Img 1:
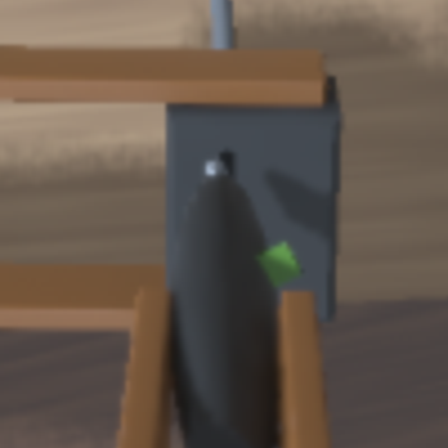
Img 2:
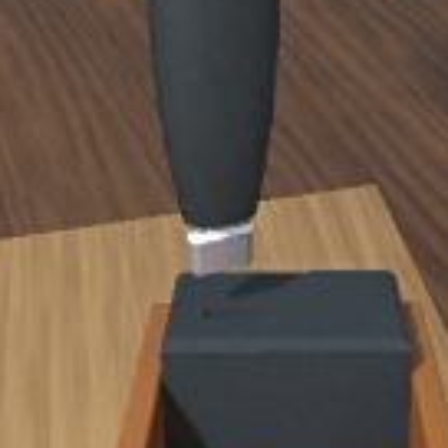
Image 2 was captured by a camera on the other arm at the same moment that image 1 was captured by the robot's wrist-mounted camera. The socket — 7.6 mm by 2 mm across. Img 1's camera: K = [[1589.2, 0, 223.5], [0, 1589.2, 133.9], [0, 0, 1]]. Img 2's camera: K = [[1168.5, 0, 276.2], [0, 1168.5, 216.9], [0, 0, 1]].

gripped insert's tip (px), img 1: [227, 185]
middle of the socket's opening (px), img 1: [227, 180]
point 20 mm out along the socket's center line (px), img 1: [226, 250]
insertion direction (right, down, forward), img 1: [0.01, -0.35, 0.94]
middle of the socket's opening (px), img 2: [236, 313]
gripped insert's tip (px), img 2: [221, 267]
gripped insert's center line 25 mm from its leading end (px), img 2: [215, 46]
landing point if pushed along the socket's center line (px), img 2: [222, 313]
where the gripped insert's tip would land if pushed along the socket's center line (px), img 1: [227, 167]

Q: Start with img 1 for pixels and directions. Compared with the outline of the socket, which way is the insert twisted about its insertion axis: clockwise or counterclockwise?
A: It's twisted counterclockwise.

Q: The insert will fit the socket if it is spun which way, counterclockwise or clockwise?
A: clockwise

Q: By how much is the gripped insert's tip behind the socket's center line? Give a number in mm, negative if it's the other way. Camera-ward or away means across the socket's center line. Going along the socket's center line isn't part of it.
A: -1.5

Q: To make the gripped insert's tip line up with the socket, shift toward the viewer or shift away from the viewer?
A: away

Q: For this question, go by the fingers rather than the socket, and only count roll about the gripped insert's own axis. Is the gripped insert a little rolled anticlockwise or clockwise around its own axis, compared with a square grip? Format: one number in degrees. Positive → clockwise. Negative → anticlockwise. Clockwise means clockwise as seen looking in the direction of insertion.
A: -29
